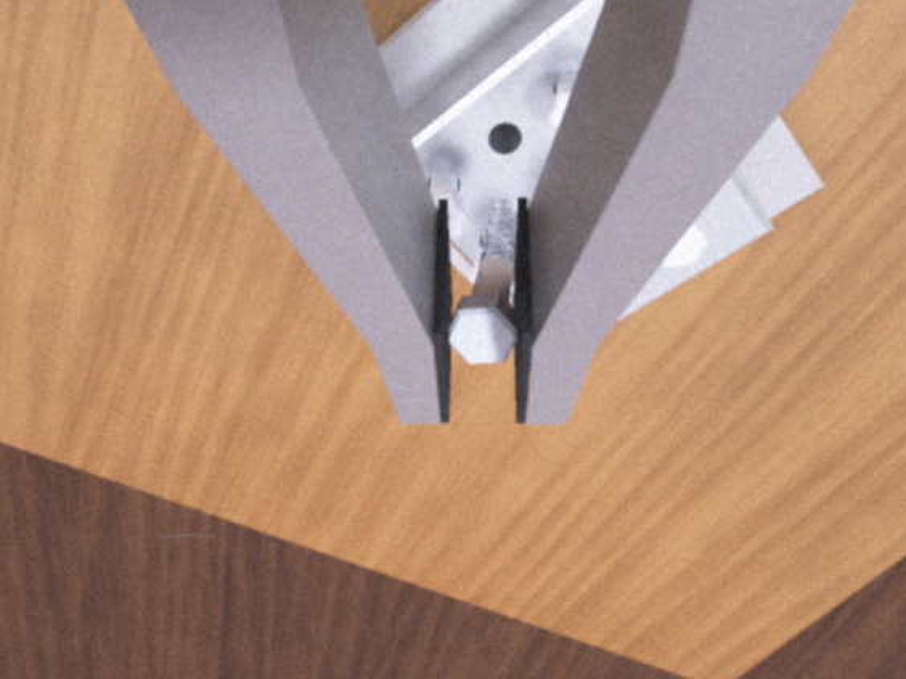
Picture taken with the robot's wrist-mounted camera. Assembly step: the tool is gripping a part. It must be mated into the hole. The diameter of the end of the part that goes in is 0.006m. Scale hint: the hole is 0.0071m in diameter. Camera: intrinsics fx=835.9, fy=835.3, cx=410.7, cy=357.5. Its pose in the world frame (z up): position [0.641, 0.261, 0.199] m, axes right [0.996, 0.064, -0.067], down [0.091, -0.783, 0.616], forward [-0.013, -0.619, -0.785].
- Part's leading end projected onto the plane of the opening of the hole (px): (504, 140)
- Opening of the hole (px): (504, 138)
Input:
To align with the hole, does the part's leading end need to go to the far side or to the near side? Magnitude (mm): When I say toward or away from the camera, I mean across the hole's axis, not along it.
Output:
0 mm
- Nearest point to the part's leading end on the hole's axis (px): (508, 211)
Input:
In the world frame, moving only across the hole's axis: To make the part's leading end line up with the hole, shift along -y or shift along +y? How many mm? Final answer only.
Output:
0 mm
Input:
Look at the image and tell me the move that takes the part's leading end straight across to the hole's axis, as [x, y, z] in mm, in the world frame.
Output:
[0.0, 0.3, 0.0]
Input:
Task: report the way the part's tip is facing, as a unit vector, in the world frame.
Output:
[0.12, -0.01, -0.99]
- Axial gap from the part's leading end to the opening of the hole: 31 mm
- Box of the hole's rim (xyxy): [487, 122, 522, 154]
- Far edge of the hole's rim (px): (505, 154)
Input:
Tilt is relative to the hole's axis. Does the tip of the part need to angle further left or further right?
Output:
Further left
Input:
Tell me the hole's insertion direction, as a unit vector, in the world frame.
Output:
[0.00, 0.00, -1.00]
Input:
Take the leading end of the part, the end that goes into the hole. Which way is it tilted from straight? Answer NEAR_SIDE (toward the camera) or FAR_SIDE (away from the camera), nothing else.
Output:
FAR_SIDE
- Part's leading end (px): (508, 212)
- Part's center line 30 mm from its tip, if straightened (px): (513, 309)
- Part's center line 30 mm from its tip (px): (488, 304)
